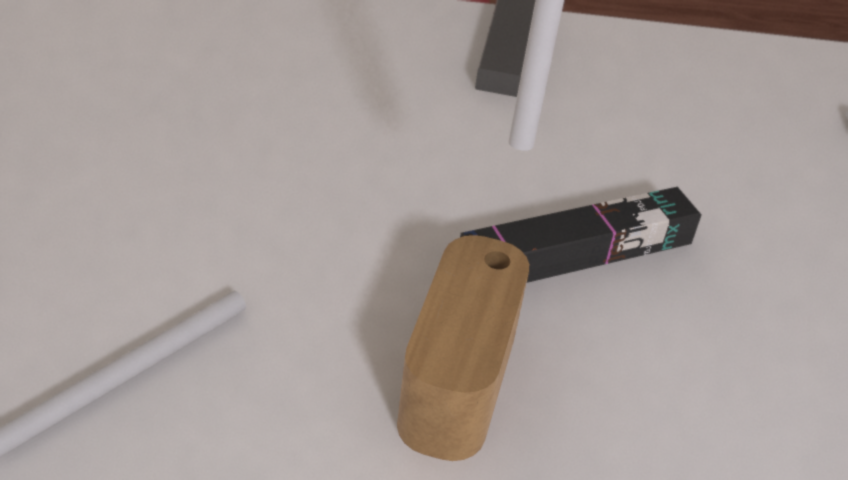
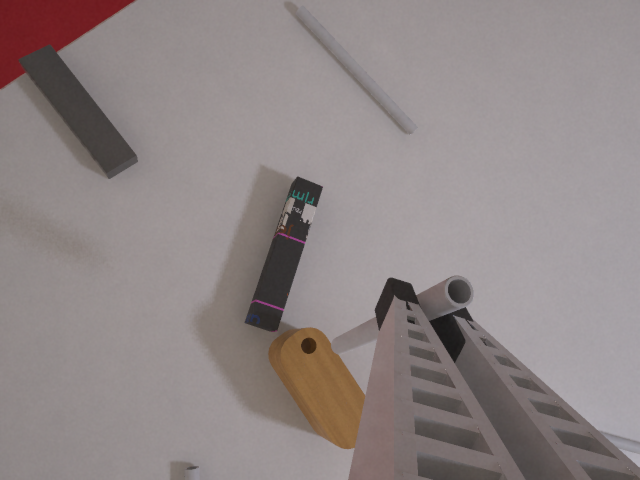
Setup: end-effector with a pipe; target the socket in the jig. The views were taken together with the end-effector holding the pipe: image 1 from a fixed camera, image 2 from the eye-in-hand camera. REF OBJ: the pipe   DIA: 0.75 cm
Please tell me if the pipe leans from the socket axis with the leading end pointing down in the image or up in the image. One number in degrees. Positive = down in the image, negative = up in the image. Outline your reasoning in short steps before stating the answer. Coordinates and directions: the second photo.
Leading end at (339, 345)
50 mm back along its center line: (375, 329)
If it were straight, that would be at (387, 346)
The difference has a component of 16.8 px up in the image
At about 3.0 px/mm, that's 16.8 / 3.0 = 5.6 mm
Its tail end leans asin(5.6 / 50) = 6° that way, so its leading end points down in the image
Answer: 6
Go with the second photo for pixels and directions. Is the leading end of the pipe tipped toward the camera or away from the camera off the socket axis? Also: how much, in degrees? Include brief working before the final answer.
Leading end at (339, 345)
50 mm back along its center line: (375, 329)
If it were straight, that would be at (387, 346)
The difference has a component of 11.5 px toward the camera
At about 2.72 px/mm, that's 11.5 / 2.72 = 4.2 mm
Its tail end leans asin(4.2 / 50) = 5° that way, so its leading end points away from the camera
Answer: away, 5°
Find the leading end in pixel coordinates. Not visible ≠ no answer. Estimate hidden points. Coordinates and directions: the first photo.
(521, 143)
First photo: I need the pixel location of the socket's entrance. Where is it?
(497, 260)
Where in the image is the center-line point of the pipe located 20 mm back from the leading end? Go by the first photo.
(533, 82)
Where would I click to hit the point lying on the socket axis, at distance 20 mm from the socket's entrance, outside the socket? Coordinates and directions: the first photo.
(506, 213)
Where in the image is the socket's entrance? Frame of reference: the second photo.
(308, 345)
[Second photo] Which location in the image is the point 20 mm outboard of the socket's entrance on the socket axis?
(319, 345)
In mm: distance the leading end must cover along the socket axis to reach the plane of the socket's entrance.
47.1 mm
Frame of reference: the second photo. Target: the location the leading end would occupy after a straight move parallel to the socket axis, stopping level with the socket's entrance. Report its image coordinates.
(309, 345)
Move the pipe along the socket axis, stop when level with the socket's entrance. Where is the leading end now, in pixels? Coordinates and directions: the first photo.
(499, 261)
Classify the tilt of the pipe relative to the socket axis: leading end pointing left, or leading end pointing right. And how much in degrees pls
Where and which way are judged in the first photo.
left, 1°
